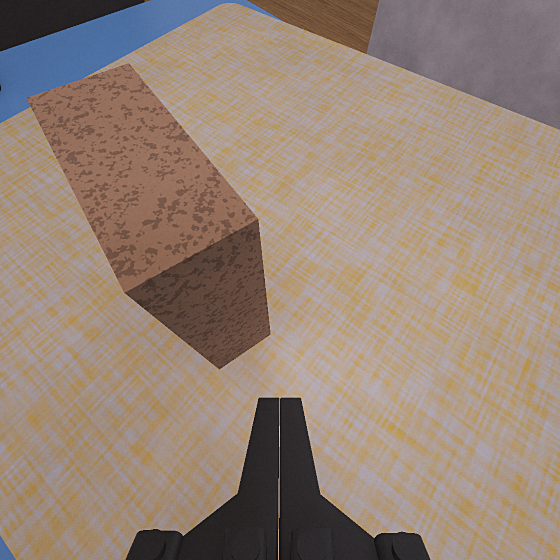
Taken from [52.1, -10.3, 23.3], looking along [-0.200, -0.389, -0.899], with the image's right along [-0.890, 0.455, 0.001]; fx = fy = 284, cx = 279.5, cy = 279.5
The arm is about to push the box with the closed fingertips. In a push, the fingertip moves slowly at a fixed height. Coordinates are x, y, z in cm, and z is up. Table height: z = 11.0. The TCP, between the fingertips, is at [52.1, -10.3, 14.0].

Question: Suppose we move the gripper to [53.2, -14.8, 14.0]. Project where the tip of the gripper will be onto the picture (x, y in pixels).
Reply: [192, 306]

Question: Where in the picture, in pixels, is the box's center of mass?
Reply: [184, 250]

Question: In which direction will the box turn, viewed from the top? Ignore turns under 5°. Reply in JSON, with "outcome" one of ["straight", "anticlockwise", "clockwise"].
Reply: {"outcome": "clockwise"}

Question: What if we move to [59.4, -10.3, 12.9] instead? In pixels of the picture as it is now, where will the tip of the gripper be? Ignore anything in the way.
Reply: [46, 550]

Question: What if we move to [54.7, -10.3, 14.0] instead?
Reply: [195, 465]

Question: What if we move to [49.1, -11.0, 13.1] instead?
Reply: [344, 355]

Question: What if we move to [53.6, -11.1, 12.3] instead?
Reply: [233, 418]
